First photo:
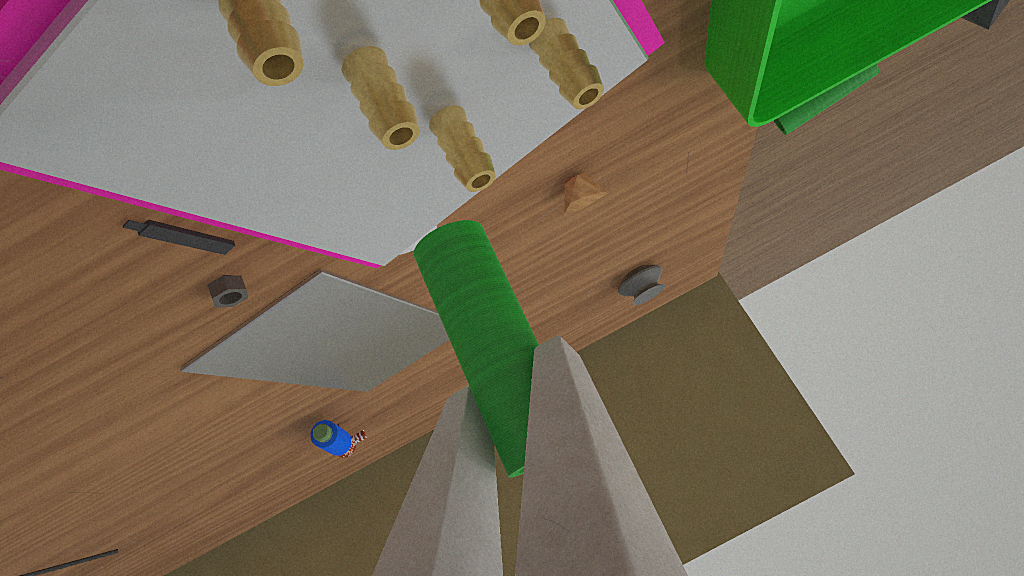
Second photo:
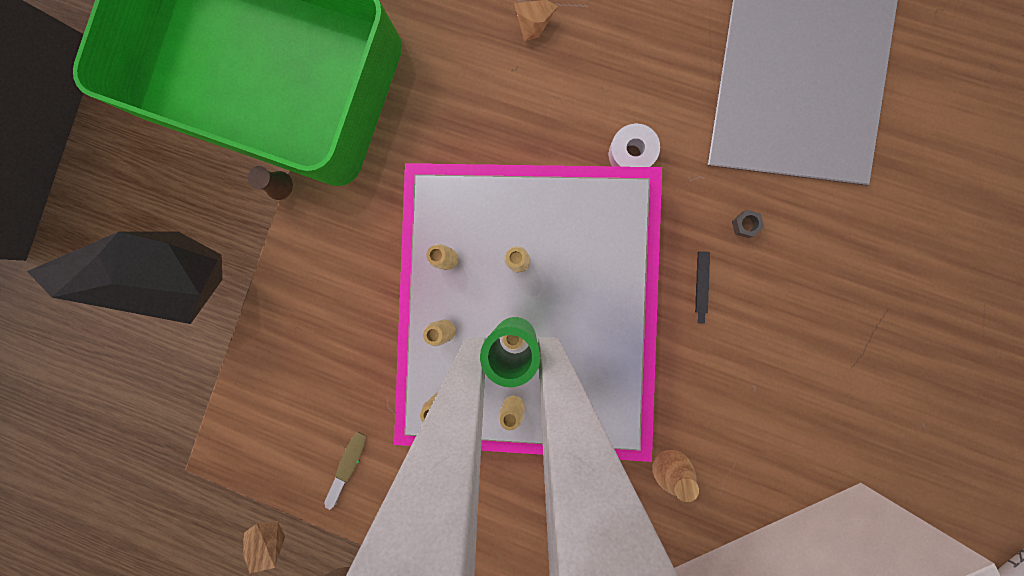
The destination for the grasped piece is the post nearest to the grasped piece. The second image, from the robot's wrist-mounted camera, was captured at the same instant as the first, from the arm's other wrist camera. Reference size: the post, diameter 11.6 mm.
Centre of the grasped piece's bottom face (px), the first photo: x=448, y=241
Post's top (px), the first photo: x=401, y=136
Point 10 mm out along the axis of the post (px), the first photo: x=418, y=169
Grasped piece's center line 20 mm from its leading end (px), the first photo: x=483, y=319
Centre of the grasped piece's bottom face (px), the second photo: x=515, y=337
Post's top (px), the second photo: x=512, y=338
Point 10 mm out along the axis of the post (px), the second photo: x=511, y=341
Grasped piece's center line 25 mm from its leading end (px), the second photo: x=513, y=345
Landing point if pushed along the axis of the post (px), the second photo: x=519, y=331
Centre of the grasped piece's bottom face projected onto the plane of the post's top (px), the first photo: x=401, y=148
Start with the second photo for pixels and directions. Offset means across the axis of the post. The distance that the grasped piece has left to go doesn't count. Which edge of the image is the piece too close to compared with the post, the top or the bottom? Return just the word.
top
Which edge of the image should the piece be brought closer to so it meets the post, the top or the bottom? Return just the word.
bottom
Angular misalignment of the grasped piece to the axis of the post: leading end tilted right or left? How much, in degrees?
3 deg left
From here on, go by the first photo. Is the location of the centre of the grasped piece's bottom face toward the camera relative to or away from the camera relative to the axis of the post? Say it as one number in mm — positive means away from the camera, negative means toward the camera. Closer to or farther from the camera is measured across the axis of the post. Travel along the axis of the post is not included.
4
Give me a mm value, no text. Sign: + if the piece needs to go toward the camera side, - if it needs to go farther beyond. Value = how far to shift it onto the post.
4
